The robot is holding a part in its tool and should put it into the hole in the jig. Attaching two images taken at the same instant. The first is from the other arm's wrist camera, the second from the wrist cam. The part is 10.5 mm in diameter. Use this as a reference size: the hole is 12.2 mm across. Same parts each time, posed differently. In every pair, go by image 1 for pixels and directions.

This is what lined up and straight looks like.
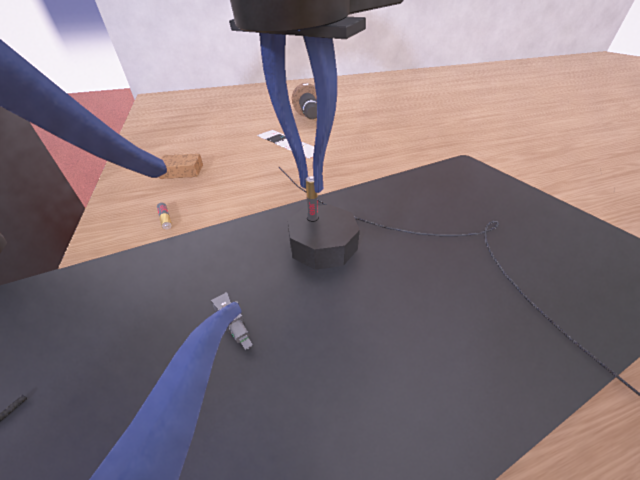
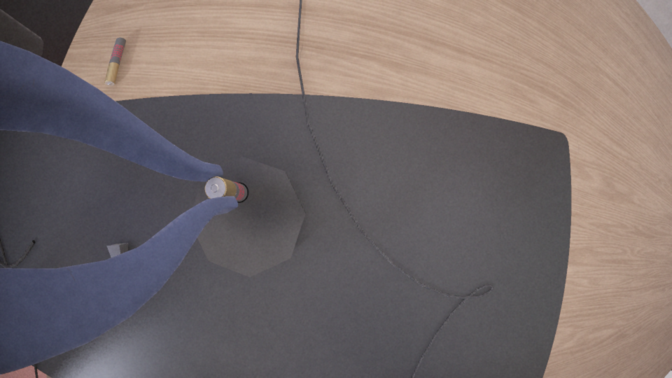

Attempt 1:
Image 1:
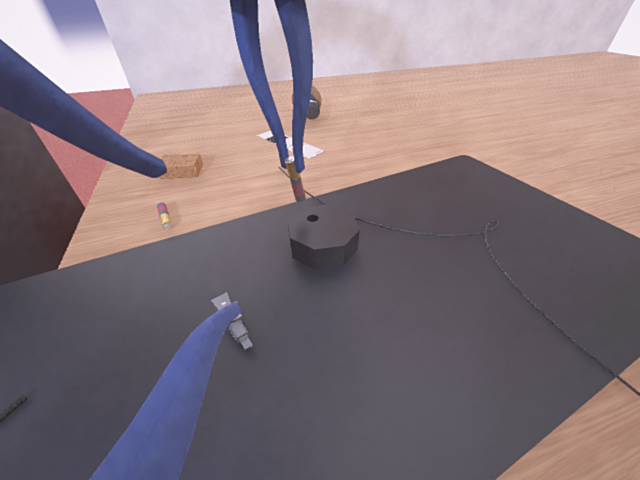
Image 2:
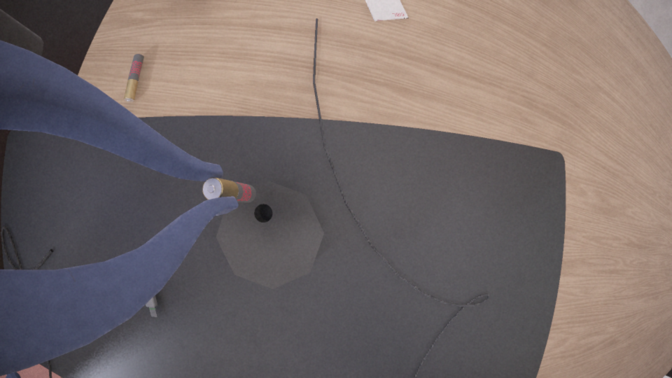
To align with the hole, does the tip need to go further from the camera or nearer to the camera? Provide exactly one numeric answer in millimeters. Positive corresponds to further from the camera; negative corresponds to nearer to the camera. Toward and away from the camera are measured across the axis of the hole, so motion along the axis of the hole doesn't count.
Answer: -8

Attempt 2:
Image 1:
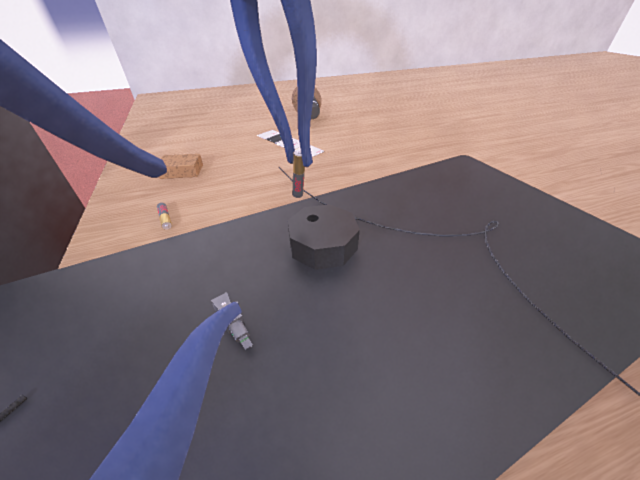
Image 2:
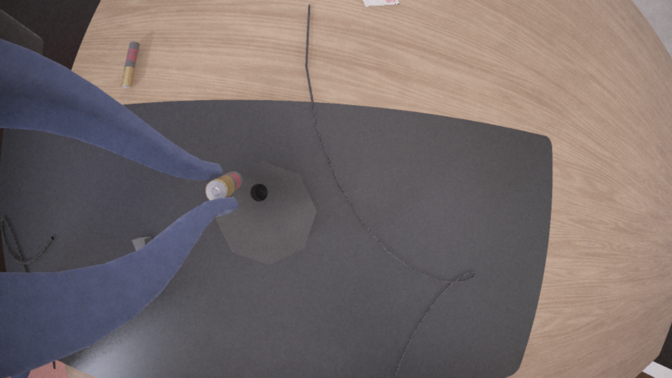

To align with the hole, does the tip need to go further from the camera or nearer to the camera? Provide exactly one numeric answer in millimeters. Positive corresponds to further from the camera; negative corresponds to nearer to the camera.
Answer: -2
